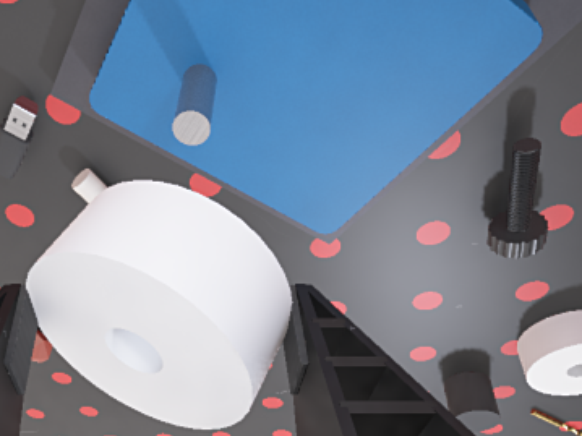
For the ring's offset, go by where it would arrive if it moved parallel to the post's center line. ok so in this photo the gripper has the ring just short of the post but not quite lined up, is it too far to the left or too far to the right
too far to the right

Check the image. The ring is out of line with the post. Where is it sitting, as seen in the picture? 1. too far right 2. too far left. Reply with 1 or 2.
1

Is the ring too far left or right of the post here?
right

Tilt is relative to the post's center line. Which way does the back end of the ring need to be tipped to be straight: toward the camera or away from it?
The back end needs to be tipped toward the camera.

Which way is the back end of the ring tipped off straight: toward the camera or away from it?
The back end is tipped away from the camera.

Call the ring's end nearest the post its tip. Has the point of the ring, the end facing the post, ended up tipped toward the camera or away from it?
Toward the camera

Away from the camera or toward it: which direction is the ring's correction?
Away from the camera.

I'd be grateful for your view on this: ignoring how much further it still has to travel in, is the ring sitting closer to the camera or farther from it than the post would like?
closer

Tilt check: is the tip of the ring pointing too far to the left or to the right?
right

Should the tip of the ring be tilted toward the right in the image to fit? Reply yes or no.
no
